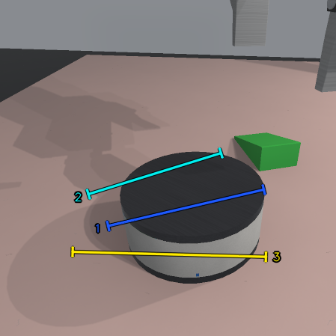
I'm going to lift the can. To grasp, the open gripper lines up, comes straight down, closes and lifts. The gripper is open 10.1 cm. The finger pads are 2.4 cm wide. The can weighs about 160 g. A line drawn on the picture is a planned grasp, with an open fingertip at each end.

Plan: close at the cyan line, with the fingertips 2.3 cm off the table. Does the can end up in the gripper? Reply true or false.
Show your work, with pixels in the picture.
Open fingertips: [88, 194] and [220, 153]
Way in: clear.
The fingers overlap it by 1.2 cm from their tips.
They meet a corner or a slope.
That's too steep for friction to hold.
Answer: false
